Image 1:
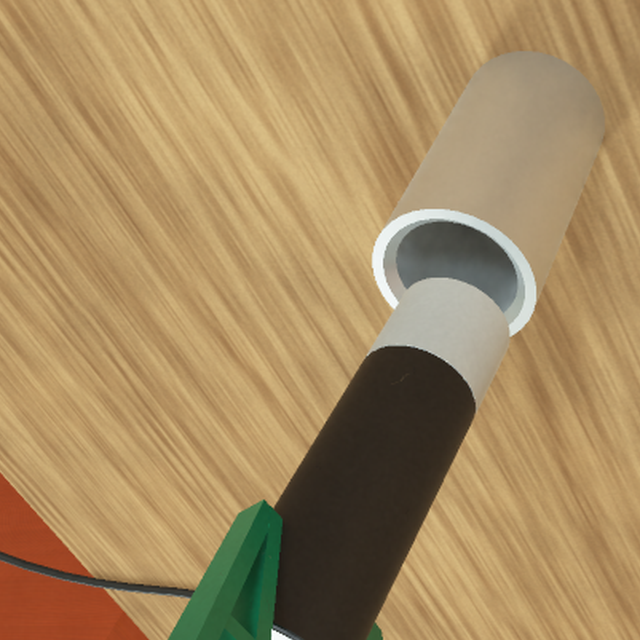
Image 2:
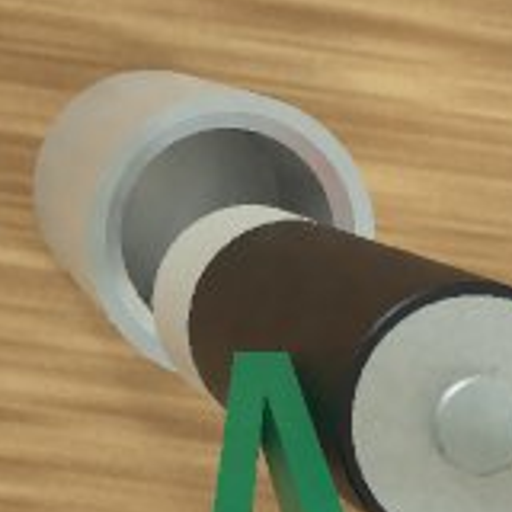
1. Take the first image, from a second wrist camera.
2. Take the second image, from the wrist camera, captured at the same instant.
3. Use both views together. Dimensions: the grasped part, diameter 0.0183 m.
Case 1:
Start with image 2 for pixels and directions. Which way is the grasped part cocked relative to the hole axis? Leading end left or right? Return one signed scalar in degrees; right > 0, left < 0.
-2
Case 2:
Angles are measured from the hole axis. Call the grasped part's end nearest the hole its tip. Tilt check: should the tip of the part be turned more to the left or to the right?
right
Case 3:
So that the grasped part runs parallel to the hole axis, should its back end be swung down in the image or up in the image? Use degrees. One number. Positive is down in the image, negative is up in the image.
1
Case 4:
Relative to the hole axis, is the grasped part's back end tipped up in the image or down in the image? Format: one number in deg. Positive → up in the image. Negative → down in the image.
1
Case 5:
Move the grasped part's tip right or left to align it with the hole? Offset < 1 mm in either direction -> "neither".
neither
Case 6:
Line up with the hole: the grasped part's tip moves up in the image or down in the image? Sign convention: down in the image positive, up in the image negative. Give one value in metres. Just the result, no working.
-0.0047
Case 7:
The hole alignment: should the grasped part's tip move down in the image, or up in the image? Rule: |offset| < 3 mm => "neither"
Up
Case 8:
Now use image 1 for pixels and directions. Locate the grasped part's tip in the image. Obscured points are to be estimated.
x=454, y=323
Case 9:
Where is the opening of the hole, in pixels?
x=452, y=280
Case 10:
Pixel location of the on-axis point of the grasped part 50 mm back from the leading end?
x=320, y=568
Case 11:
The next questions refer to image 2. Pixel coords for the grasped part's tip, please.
x=249, y=304
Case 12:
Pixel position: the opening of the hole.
x=230, y=237
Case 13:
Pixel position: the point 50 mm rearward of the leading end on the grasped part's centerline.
x=409, y=387
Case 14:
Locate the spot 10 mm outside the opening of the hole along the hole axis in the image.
x=250, y=249
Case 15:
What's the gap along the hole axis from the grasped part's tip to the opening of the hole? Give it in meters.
0.0123 m
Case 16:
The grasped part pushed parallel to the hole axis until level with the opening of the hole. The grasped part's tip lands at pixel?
x=225, y=286
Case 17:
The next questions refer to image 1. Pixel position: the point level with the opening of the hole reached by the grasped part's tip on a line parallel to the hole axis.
x=477, y=274
